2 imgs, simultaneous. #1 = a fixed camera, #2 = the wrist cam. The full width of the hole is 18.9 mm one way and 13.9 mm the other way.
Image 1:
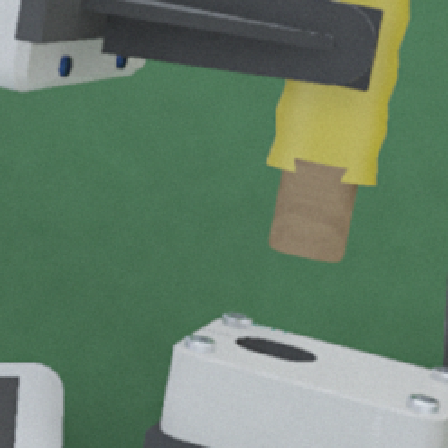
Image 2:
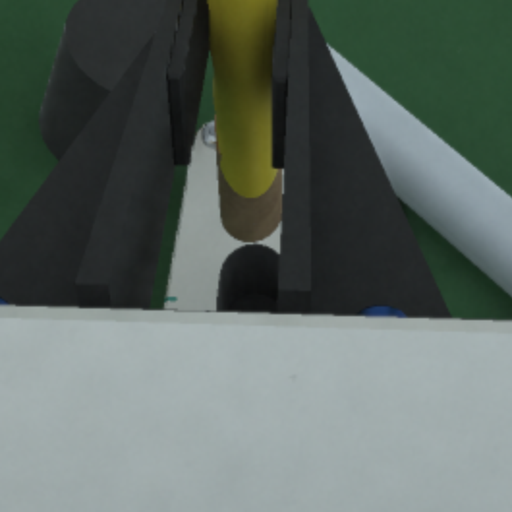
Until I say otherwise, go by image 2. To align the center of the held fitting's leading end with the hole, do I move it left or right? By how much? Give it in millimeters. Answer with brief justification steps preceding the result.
Tip at [250, 203], hole at [252, 288]
Gap along the axis ≈ 23.1 mm
Pushed straight in, it lands at [251, 276]
Its miss has a component of 0.3 px left
Scale that way ≈ 4.95 px/mm
Offset = 0.3 / 4.95 = 0.1 mm
=> Right, 0.1 mm
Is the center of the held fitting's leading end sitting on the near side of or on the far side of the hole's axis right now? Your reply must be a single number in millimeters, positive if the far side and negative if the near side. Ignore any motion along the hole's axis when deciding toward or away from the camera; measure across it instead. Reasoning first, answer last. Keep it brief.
Image 2: tip at [250, 203], hole at [252, 288]
Image 1: tip at [305, 252], hole at [275, 349]
Let g be the gap along the axis, d the offset away from image 2's camera, and s the offset to the right in image 2
s ≈ -0.1 mm
In image 2 it looks 13.9 mm out along the axis: 0.51 g + 0.86 d = 13.9
In image 1 it looks 22.2 mm out along the axis: 0.97 g - 0.04 d - 0.26 s = 22.2
Solving: g = 23.0 mm, d = 2.5 mm
=> 2.5
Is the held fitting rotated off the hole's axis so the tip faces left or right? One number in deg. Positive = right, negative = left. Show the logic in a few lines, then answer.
Tip at [250, 203]
30 mm back along its center line: [246, 88]
If it were straight, that would be at [248, 88]
The difference has a component of 2.4 px left
At about 5.85 px/mm, that's 2.4 / 5.85 = 0.4 mm
Its back end leans asin(0.4 / 30) = 1° that way, so its tip points right
=> 1
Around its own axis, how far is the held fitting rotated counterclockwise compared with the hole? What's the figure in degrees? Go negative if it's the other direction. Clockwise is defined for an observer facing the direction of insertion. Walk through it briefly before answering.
Across its tip, its midline runs from [221, 206] to [279, 199]
Matched to the hole, that would run from [221, 202] to [279, 203]
So it's rolled about 9° counterclockwise
=> 9
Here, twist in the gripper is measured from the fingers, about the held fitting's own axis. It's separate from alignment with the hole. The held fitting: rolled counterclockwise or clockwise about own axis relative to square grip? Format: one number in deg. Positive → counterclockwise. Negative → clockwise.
9
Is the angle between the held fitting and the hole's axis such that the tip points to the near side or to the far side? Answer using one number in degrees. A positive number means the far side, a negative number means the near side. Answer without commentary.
0
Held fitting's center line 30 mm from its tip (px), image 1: [331, 119]
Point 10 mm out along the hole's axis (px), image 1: [284, 306]
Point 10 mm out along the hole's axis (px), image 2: [251, 257]
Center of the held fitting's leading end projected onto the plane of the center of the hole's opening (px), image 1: [286, 351]
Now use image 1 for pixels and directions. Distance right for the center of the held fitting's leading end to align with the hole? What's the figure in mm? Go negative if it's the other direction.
-2.3
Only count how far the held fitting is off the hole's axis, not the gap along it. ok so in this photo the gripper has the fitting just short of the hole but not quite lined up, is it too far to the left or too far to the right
too far to the right
